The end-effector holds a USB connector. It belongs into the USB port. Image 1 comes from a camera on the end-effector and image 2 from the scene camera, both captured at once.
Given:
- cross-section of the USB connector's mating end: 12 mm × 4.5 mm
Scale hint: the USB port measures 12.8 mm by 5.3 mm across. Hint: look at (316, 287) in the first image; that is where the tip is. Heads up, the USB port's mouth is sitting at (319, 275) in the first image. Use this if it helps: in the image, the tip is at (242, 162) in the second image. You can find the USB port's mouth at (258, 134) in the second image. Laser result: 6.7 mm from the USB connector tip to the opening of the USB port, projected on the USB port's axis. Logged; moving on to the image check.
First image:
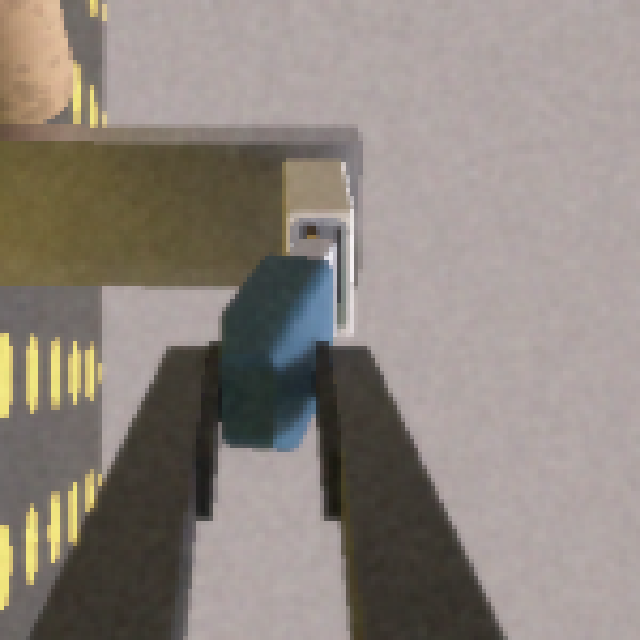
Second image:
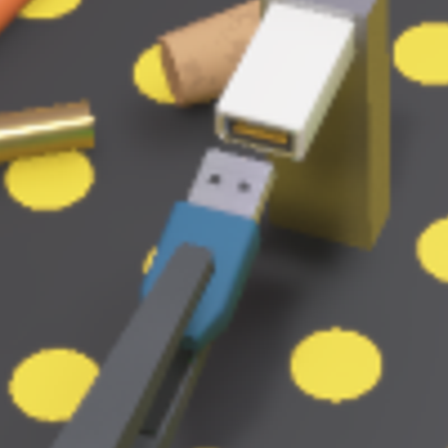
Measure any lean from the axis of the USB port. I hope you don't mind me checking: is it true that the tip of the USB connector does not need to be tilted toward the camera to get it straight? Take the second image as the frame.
Yes

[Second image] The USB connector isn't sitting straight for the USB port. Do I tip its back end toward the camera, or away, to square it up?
Toward

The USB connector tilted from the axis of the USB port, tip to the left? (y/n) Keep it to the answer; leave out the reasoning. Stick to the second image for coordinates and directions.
yes

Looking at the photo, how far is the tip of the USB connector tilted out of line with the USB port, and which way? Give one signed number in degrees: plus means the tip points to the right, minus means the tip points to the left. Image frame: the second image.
-5°

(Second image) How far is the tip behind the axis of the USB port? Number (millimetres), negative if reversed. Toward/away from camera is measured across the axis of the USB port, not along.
0.7

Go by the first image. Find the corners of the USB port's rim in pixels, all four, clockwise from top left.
(297, 224), (341, 225), (339, 325), (297, 325)

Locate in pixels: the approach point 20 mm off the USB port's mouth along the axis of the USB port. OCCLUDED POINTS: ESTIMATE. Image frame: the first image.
(324, 329)

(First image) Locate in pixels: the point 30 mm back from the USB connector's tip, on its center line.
(260, 379)

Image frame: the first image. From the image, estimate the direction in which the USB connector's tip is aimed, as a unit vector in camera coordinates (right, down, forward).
[0.18, -0.33, 0.93]

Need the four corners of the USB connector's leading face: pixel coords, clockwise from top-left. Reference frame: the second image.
(208, 147), (273, 163), (275, 176), (211, 161)

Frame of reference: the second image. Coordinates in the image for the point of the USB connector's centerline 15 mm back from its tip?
(213, 234)

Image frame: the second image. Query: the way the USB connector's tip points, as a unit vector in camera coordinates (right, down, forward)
[0.33, -0.82, 0.46]

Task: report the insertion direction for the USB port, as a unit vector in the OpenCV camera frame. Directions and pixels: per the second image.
[0.36, -0.69, 0.62]

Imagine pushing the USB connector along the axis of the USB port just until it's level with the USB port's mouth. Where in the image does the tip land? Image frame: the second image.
(255, 135)

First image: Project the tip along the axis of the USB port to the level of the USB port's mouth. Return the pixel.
(315, 270)
